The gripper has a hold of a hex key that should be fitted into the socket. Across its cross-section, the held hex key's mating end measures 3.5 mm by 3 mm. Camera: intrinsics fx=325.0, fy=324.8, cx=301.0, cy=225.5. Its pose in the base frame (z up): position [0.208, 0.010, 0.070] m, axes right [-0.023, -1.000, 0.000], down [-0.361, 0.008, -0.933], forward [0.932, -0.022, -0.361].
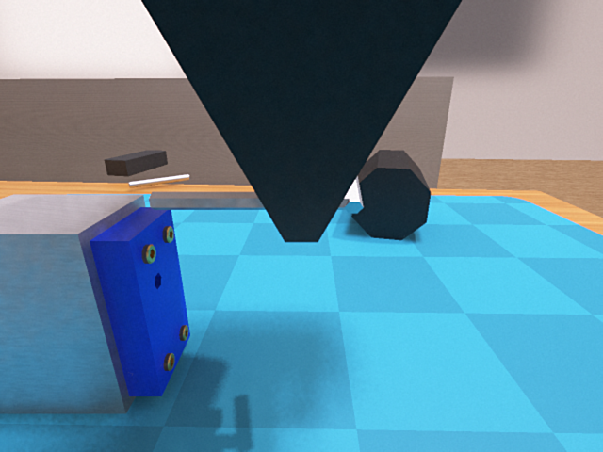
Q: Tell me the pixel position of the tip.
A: (152, 200)

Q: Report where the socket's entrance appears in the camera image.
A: (158, 281)

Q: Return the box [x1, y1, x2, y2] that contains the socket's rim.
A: [154, 273, 161, 289]

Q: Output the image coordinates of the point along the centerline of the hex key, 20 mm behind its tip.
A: (258, 200)

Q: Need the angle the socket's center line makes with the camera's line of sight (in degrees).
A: 66

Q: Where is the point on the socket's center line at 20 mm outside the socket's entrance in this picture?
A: (242, 281)

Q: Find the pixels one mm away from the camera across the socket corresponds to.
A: 1.9

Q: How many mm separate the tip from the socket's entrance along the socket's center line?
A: 6 mm

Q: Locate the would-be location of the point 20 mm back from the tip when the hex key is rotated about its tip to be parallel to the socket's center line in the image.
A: (258, 200)

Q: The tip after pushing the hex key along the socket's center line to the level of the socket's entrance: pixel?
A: (120, 200)

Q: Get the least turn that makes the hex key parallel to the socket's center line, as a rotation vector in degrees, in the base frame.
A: [0, 0, 0]

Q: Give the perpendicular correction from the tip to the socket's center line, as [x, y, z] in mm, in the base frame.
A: [8.5, -0.2, -22.4]

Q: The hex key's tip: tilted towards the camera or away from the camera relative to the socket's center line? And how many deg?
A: 0°

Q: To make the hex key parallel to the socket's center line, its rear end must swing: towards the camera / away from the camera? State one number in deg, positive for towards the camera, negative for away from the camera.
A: 0

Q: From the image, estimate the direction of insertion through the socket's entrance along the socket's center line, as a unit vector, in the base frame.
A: [0.02, 1.00, 0.00]

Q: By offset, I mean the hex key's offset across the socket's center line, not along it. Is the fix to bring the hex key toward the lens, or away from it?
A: Away from the lens, 17 mm.

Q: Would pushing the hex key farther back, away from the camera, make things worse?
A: No

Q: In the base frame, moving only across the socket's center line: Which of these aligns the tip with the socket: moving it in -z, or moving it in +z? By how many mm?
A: 22 mm -z
